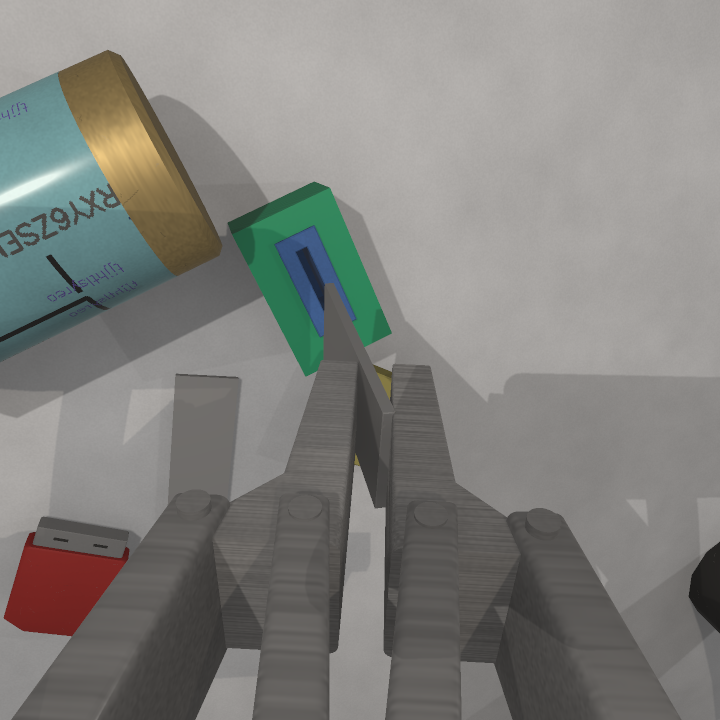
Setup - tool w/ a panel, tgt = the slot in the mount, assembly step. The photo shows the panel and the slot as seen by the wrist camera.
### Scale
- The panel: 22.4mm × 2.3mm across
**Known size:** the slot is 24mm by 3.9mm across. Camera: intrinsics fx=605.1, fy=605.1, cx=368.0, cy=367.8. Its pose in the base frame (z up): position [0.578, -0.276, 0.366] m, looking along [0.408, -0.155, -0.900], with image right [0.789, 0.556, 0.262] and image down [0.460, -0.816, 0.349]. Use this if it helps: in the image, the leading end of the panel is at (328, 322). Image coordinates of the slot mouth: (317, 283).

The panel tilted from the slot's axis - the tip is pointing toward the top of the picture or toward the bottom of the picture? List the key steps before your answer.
Tip at (328, 322)
50 mm back along its center line: (371, 430)
If it were straight, that would be at (380, 394)
The difference has a component of 36.7 px toward the bottom of the picture
At about 4.61 px/mm, that's 36.7 / 4.61 = 8.0 mm
Its rear end leans asin(8.0 / 50) = 9° that way, so its tip points toward the top of the picture
So: up
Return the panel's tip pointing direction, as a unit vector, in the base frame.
[-0.07, 0.15, -0.99]
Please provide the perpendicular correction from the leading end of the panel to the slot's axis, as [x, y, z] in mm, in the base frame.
[1.5, 4.1, 0.0]
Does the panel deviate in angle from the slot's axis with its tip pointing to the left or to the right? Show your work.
Tip at (328, 322)
50 mm back along its center line: (371, 430)
If it were straight, that would be at (380, 394)
The difference has a component of 7.3 px to the left
At about 4.93 px/mm, that's 7.3 / 4.93 = 1.5 mm
Its rear end leans asin(1.5 / 50) = 2° that way, so its tip points to the right
So: right
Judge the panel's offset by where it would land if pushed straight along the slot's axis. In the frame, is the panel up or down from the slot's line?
It's down from the line in the frame.
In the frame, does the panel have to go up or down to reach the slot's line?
It has to go up in the frame.
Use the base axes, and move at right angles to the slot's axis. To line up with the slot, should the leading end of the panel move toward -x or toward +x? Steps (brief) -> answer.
Move to the right ≈ 3.6 mm, along [0.82, 0.58, 0.00]
Move toward the bottom of the picture ≈ -2.5 mm, along [0.58, -0.82, 0.00]
x: 3.6 × 0.82 + -2.5 × 0.58 = 1.5 mm
So: +x
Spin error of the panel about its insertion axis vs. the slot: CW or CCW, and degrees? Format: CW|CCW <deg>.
CW 24
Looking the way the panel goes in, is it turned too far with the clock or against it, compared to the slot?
With it
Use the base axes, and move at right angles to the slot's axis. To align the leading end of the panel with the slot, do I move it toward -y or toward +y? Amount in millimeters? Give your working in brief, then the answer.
Move to the right ≈ 3.6 mm, along [0.82, 0.58, 0.00]
Move toward the bottom of the picture ≈ -2.5 mm, along [0.58, -0.82, 0.00]
y: 3.6 × 0.58 + -2.5 × -0.82 = 4.1 mm
So: +y, 4.1 mm
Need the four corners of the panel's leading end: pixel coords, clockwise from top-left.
(324, 283), (333, 282), (331, 358), (323, 358)
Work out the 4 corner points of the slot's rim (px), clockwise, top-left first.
(296, 252), (307, 247), (337, 313), (327, 318)
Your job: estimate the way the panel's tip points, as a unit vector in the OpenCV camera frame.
[-0.23, -0.50, 0.84]
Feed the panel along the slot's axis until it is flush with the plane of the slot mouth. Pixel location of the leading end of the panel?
(306, 292)
